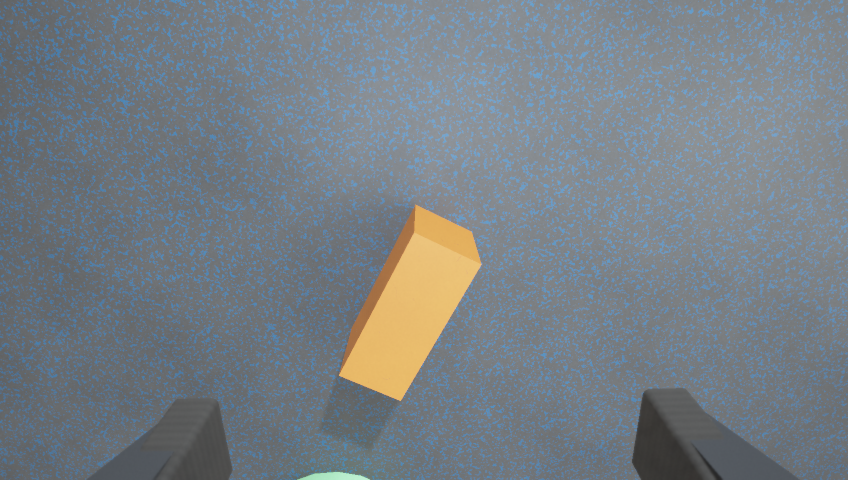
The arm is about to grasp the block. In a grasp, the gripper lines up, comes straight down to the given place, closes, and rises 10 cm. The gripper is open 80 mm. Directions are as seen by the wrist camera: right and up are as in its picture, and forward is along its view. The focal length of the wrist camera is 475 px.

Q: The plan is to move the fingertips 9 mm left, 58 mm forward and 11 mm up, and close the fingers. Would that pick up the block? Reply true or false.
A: false

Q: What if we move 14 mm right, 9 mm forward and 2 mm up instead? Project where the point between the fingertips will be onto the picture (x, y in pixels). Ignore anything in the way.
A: (498, 405)
